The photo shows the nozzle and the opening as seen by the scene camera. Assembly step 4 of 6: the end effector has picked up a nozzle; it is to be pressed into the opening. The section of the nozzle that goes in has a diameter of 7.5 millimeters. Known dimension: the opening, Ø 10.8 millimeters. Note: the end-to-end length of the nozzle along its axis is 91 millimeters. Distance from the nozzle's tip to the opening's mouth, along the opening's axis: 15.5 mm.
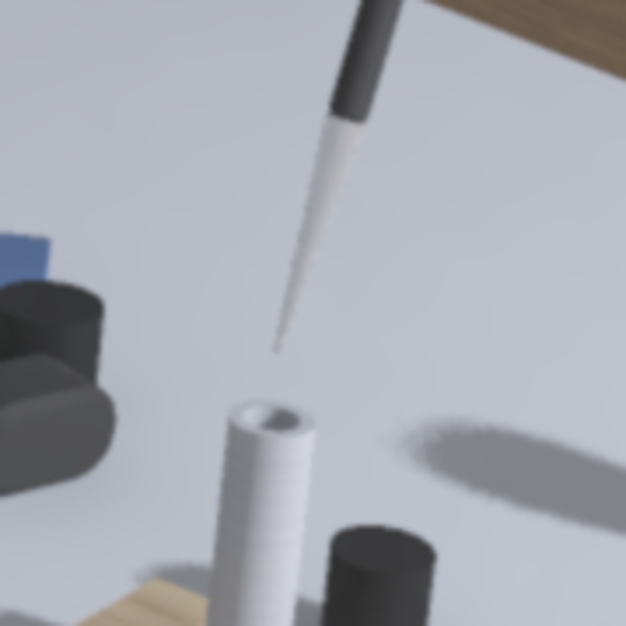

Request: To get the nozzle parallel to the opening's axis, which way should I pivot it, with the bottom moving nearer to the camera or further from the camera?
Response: Further
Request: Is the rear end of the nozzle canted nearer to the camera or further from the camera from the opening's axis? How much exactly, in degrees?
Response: Further, 12°
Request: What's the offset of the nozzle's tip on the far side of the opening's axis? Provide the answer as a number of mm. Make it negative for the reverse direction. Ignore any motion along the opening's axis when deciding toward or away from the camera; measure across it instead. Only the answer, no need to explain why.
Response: -5
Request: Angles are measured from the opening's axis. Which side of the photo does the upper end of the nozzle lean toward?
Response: The right.
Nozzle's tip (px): [276, 350]
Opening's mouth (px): [271, 418]
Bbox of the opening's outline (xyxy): [242, 406, 301, 431]
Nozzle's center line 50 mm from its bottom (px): [355, 88]
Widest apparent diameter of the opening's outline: 59 px
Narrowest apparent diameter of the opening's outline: 24 px
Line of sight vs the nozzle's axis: 79°
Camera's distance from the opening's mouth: 69.6 cm
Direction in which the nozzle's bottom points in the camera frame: [-0.28, 0.96, 0.06]
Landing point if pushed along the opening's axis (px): [268, 428]
